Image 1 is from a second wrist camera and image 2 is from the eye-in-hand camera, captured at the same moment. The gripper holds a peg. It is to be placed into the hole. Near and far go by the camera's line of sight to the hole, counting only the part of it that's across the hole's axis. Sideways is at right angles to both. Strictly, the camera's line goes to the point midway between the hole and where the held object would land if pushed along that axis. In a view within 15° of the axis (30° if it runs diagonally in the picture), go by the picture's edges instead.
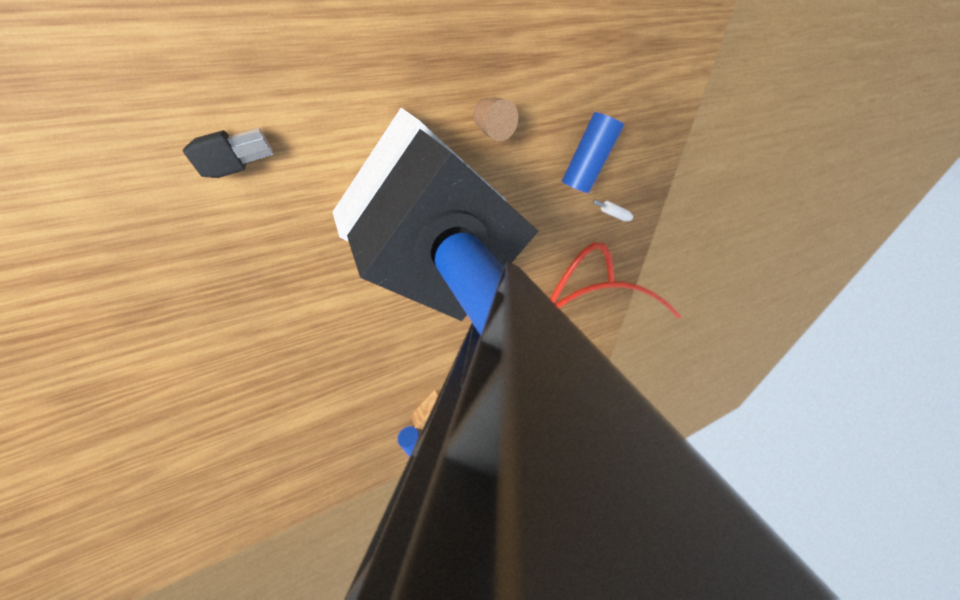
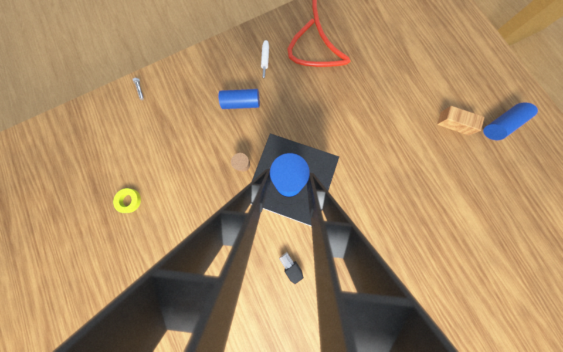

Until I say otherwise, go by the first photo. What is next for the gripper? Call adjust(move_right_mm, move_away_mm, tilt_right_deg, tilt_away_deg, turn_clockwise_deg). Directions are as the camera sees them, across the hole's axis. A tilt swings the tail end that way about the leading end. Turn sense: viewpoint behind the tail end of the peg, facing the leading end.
adjust(0.0, 0.0, 0, 0, 0)
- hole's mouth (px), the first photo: (454, 249)
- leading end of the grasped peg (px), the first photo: (459, 255)
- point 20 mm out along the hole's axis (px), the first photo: (470, 271)
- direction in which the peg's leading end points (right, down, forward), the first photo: [-0.42, -0.58, 0.70]
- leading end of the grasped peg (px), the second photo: (288, 182)
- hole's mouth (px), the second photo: (288, 183)
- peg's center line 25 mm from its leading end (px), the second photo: (289, 178)
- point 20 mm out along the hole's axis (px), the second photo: (289, 180)
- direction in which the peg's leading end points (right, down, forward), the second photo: [0.03, 0.15, 0.99]
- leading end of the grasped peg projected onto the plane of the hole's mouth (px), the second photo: (288, 183)
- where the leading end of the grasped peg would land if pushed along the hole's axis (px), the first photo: (454, 249)
